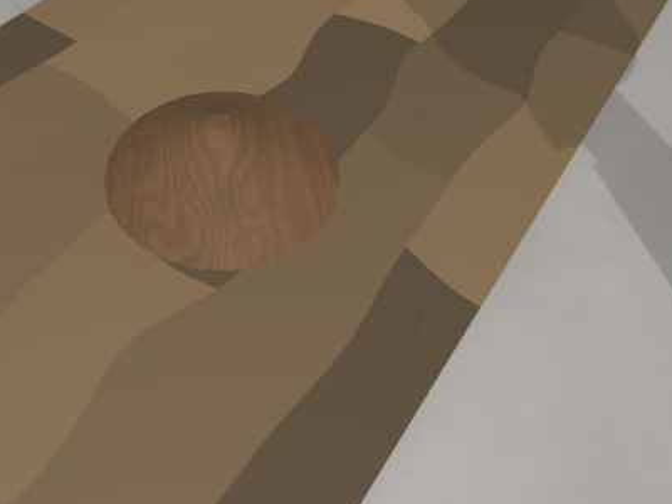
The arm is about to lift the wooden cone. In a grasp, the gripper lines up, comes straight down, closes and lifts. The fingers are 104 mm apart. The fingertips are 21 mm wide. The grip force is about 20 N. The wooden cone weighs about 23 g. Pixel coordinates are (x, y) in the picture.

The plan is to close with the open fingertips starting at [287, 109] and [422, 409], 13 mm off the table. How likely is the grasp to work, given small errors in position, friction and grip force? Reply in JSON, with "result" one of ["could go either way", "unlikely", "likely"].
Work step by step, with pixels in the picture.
Way in: a finger hits the wooden cone at [258, 114].
Answer: {"result": "unlikely"}
